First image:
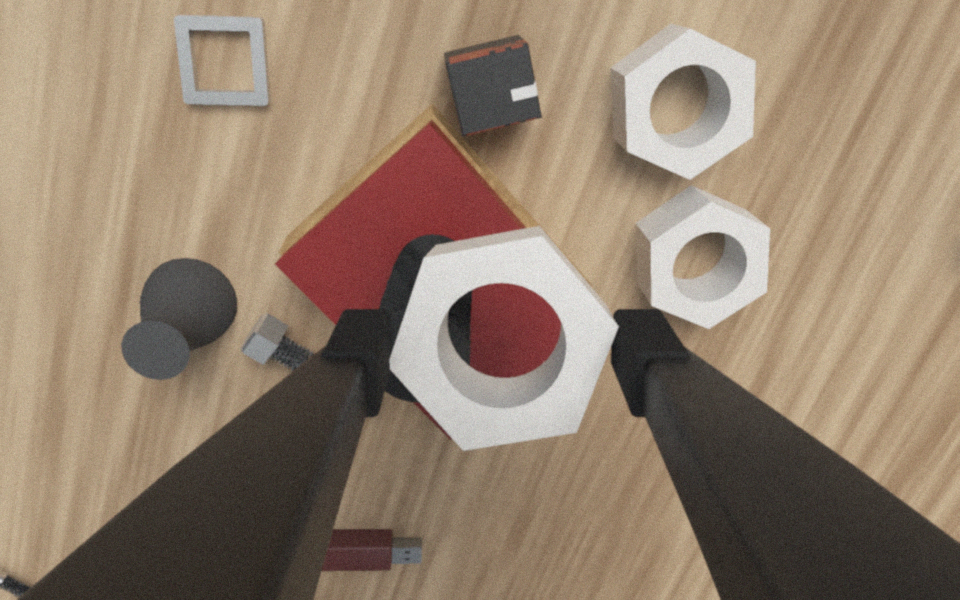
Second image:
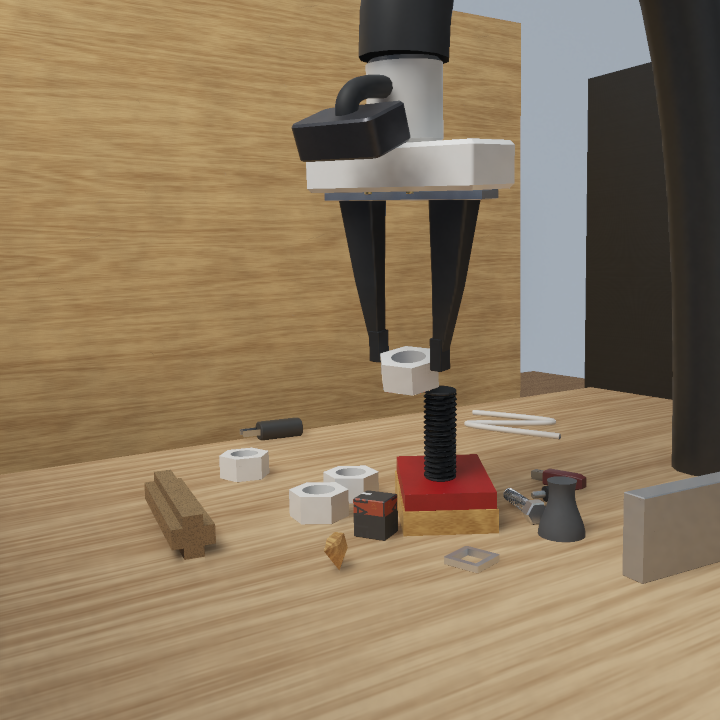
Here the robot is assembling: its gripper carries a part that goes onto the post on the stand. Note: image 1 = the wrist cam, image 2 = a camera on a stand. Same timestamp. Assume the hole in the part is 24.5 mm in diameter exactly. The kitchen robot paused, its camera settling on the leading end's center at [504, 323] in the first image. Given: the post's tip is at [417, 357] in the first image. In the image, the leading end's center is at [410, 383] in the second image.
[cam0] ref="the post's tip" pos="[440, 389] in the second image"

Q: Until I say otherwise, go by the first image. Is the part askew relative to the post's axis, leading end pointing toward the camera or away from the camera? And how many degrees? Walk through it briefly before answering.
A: If it were straight, the part would be seen about 21° from end-on
It's seen about 13° from end-on
Its rear end leans 21 - 13 = 8° toward the camera, so its leading end points away from the camera
=> away, 8°
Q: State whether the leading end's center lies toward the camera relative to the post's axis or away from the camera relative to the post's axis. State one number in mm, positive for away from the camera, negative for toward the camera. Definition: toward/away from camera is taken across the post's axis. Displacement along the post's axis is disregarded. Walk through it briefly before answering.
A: The first image: leading end at [504, 323], post at [417, 357]
The second image: leading end at [410, 383], post at [440, 389]
Let g be the gap along the axis, d the offset away from the first image's camera, and s the offset to the right in the first image
s ≈ 18.5 mm
In the first image it looks -10.6 mm out along the axis: 0.41 g + 0.9 d - 0.12 s = -10.6
In the second image it looks 4.0 mm out along the axis: 0.97 g + 0.2 d + 0.15 s = 4.0
Solving: g = 3.5 mm, d = -10.9 mm
=> -10.9
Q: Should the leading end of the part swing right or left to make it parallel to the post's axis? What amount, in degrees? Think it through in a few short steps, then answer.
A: Leading end at [504, 323]
20 mm back along its center line: [501, 346]
If it were straight, that would be at [507, 361]
The difference has a component of 6.8 px left
At about 5.26 px/mm, that's 6.8 / 5.26 = 1.3 mm
Its rear end leans asin(1.3 / 20) = 4° that way, so its leading end points right
=> left, 4°
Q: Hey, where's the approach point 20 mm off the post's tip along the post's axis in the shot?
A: [409, 398]
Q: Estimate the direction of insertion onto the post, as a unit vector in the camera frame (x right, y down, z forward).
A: [0.00, -0.34, 0.94]
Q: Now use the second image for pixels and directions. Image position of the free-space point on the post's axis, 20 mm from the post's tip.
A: [440, 361]
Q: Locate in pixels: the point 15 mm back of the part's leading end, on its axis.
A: [408, 363]
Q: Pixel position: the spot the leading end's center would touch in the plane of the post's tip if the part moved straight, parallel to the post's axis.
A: [410, 388]
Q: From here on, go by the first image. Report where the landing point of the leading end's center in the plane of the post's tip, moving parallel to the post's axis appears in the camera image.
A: [503, 317]
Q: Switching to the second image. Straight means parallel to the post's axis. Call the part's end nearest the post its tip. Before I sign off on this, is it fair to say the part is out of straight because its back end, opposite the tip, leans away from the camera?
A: No
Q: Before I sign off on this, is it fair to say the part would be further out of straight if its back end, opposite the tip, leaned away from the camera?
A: No
